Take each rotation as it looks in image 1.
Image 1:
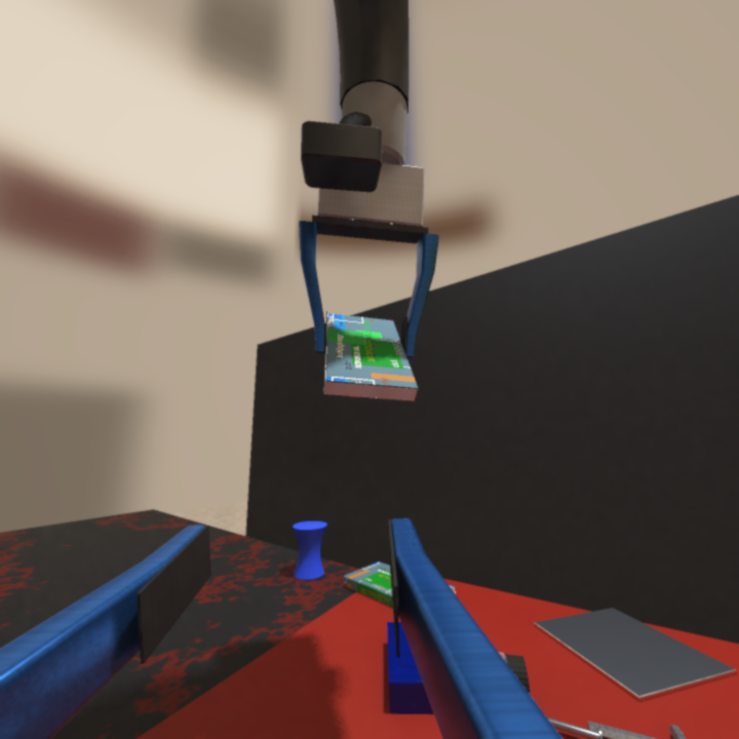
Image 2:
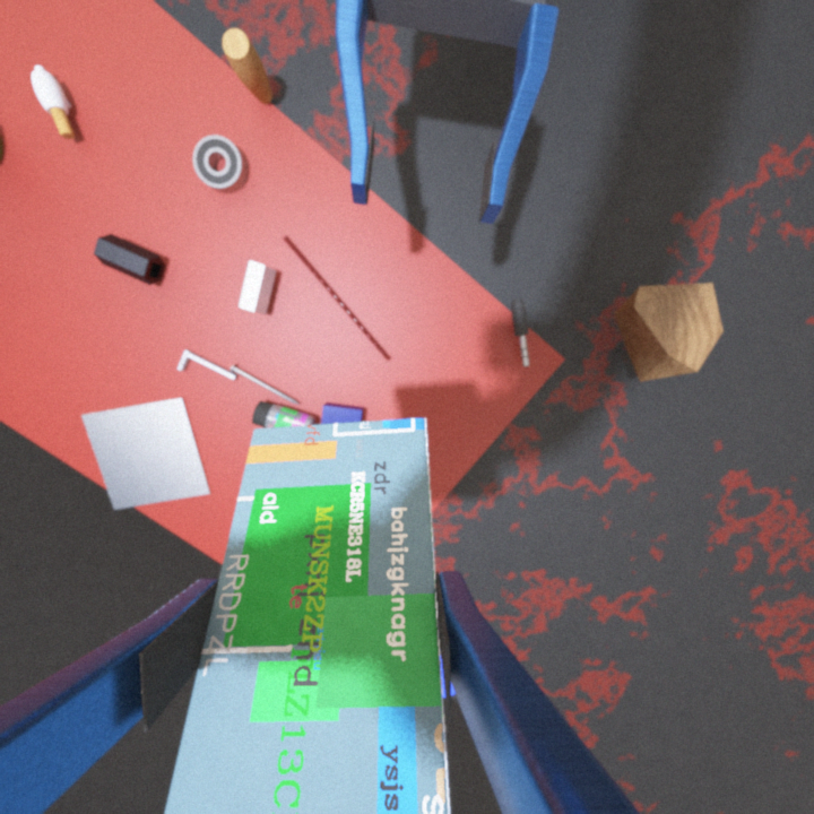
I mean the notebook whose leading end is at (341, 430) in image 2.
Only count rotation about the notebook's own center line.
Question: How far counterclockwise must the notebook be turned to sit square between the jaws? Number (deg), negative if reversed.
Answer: 3
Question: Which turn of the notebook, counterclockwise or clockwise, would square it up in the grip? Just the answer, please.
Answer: Counterclockwise
